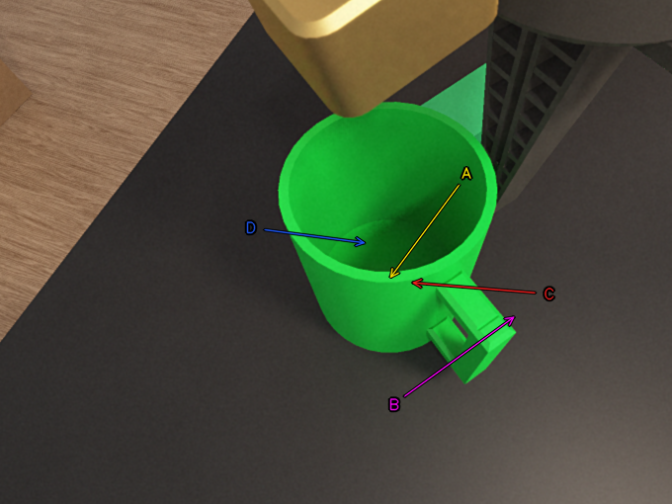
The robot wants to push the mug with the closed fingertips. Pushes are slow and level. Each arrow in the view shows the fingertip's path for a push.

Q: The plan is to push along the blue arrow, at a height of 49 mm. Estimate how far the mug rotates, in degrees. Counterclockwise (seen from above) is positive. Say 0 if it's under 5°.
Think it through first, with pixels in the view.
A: The push goes from (264, 229) to (363, 242).
In the view, it goes mostly right.
The center of mass is at (396, 257). Projected to the push's height, it's at (396, 246).
The push's line passes through the center of mass.
Pushing right, through the center of mass, slides it with almost no turn.
Answer: 0
